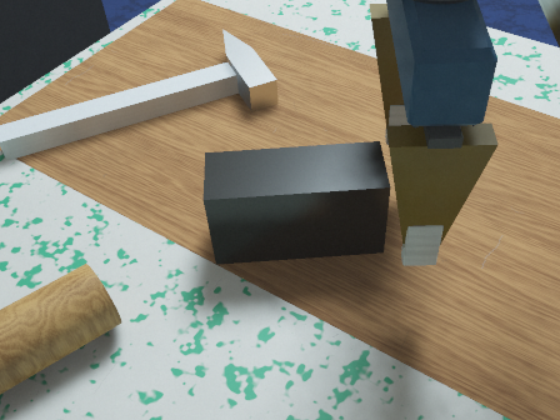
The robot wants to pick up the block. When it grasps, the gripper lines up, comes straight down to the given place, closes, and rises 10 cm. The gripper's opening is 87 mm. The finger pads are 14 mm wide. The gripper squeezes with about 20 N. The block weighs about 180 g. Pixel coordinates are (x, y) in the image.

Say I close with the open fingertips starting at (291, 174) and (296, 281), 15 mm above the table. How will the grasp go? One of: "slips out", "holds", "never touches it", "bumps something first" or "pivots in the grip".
holds
